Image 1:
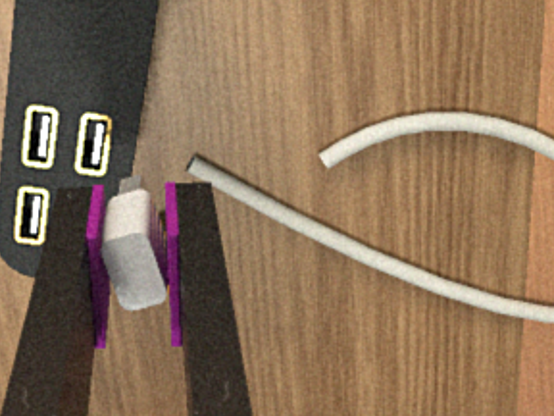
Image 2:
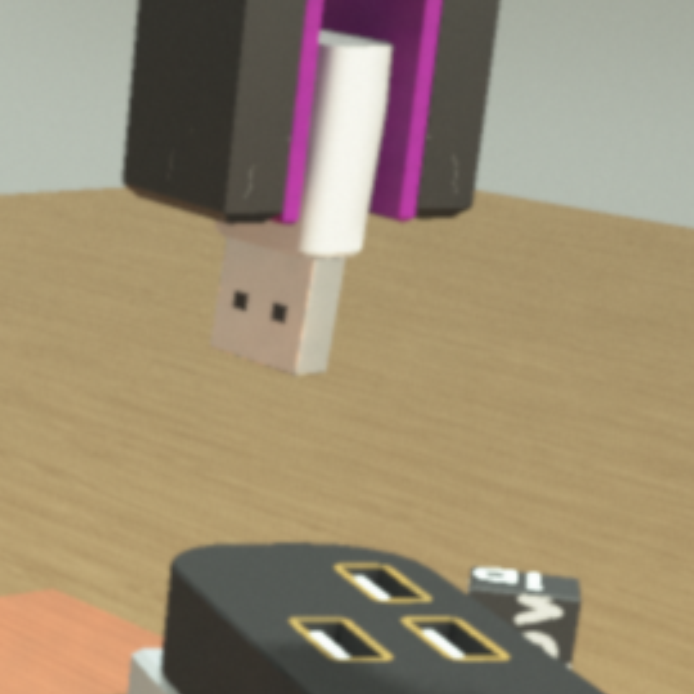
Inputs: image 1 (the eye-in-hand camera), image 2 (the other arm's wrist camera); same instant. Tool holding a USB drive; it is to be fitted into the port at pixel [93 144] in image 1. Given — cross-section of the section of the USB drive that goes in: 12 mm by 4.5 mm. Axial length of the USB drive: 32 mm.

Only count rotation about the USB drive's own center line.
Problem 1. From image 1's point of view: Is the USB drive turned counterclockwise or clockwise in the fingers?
counterclockwise
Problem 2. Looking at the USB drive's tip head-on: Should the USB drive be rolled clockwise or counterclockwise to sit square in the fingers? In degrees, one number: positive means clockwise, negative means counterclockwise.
-15
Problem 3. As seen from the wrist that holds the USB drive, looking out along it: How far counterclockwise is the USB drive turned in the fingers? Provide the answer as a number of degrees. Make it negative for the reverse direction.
15
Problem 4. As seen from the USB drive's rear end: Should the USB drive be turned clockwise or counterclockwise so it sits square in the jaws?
clockwise
